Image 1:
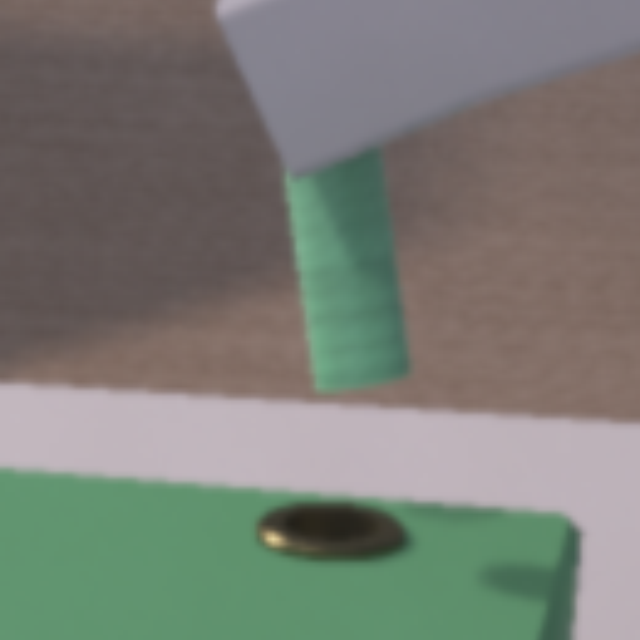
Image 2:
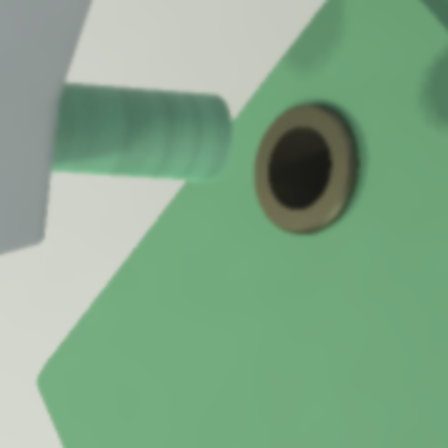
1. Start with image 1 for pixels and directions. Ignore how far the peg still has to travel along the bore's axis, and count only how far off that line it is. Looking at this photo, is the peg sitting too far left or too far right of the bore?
It's sitting too far right.
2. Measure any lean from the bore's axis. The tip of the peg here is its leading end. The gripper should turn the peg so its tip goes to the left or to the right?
So the tip goes to the left.
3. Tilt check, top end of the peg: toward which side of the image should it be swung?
Right
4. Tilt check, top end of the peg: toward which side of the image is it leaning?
Left
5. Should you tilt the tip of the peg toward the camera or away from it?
away
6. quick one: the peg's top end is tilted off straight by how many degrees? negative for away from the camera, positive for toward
-10°
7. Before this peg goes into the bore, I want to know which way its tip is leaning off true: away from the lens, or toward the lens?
Toward the lens
